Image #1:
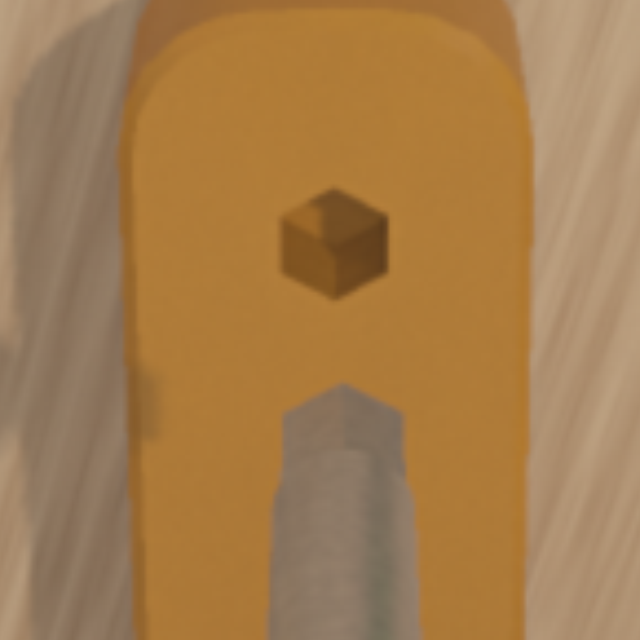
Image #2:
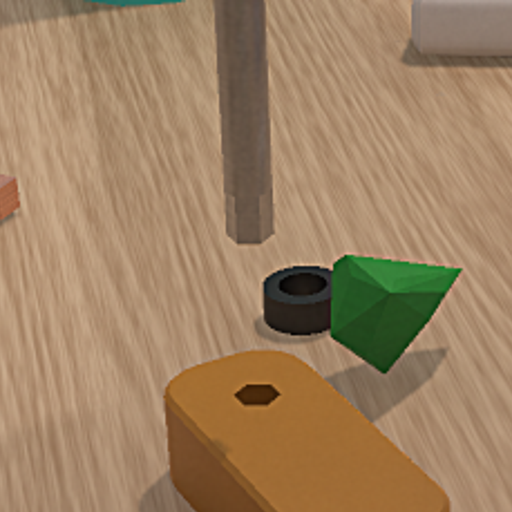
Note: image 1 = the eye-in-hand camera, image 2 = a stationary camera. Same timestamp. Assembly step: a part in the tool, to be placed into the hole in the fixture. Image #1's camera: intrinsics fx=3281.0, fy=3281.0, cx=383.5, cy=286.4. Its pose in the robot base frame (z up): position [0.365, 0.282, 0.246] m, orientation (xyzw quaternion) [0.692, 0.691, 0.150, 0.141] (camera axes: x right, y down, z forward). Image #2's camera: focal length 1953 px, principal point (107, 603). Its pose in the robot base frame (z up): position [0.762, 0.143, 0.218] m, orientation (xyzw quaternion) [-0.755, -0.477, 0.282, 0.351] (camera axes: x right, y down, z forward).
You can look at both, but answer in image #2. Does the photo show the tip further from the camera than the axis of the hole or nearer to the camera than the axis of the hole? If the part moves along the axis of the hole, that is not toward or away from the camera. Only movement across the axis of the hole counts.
further
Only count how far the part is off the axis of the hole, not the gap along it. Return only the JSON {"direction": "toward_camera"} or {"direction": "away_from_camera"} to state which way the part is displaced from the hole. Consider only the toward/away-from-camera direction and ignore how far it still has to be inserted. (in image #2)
{"direction": "away_from_camera"}
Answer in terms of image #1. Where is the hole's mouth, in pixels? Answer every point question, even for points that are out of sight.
(334, 244)
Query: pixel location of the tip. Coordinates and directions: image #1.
(343, 440)
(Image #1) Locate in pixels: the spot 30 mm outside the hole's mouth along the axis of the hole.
(334, 421)
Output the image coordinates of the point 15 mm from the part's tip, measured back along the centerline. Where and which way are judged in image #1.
(343, 552)
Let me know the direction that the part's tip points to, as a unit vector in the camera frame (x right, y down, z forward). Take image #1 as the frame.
[-0.01, -0.41, 0.91]
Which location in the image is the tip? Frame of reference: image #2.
(250, 236)
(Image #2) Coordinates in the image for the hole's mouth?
(257, 394)
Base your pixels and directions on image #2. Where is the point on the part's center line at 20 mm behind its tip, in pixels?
(245, 135)
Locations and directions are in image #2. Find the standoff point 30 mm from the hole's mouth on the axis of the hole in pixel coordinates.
(249, 256)
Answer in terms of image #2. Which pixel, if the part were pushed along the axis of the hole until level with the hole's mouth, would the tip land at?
(258, 393)
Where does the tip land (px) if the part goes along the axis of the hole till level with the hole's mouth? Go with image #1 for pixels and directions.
(342, 238)
